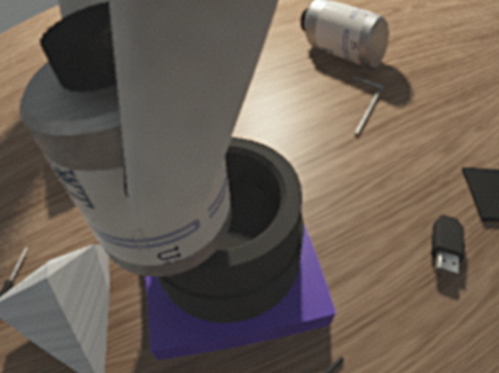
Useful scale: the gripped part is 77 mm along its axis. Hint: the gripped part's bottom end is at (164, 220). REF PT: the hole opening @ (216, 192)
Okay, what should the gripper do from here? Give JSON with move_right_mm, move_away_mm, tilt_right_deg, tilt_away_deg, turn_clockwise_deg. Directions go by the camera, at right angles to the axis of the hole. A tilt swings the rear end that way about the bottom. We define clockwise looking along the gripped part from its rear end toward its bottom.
{"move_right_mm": 21.8, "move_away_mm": 12.5, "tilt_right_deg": -1, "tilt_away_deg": 2, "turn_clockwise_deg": 0}
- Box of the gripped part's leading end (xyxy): [107, 175, 225, 273]
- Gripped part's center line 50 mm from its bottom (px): (123, 109)
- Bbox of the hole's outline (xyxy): [153, 148, 280, 246]
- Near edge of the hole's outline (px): (234, 244)
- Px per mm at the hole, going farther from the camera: 1.9
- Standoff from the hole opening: 7 mm
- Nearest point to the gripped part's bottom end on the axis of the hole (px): (213, 180)
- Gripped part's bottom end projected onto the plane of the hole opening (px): (169, 231)
